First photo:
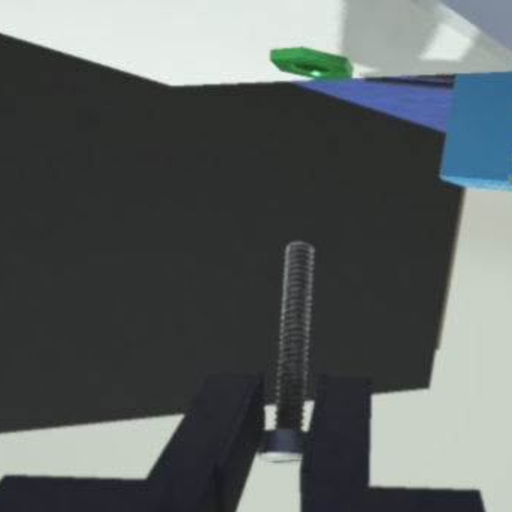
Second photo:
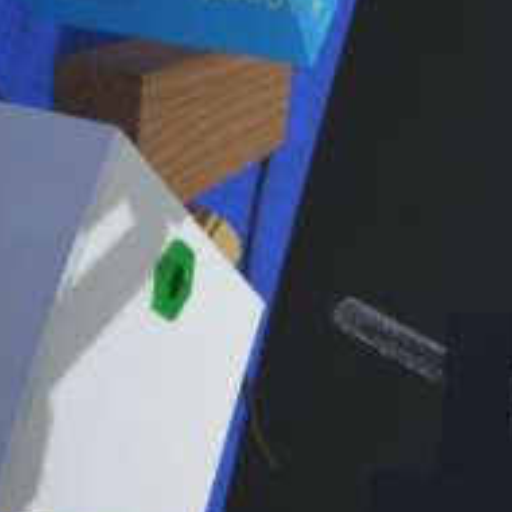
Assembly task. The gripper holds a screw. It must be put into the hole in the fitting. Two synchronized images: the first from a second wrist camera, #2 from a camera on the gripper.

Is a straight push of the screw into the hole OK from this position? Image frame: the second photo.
No. Swing the screw's rear end 13.6 degrees toward the top of the picture and 26.4 degrees to the far side, pivoting on its tip. Shift the screw 1.8 mm toward the bottom of the picture. Then push it straight in.
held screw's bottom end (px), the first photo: x=300, y=247
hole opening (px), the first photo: x=311, y=69
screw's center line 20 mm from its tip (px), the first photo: x=293, y=356
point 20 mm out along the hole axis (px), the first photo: x=297, y=193
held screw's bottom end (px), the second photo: x=345, y=311
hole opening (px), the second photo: x=178, y=281
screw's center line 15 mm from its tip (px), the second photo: x=413, y=350
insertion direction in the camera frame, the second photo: [-0.98, -0.19, 0.11]
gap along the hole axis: 29.1 mm
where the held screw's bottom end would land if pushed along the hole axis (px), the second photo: x=180, y=271
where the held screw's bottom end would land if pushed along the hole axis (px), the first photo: x=321, y=72
